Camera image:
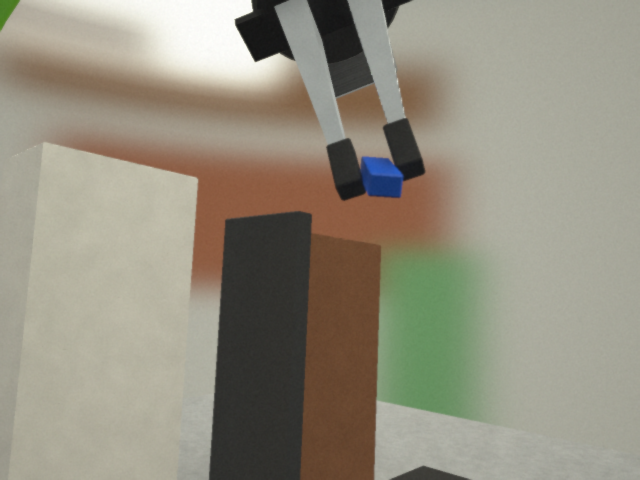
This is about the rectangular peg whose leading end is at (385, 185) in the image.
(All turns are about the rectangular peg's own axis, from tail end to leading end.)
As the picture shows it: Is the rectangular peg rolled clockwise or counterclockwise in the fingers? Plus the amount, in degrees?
clockwise, 24 degrees
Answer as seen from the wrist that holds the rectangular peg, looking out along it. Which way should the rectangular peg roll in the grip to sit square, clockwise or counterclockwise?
clockwise
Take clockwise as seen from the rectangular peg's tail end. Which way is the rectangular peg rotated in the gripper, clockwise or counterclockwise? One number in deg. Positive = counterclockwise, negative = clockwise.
24
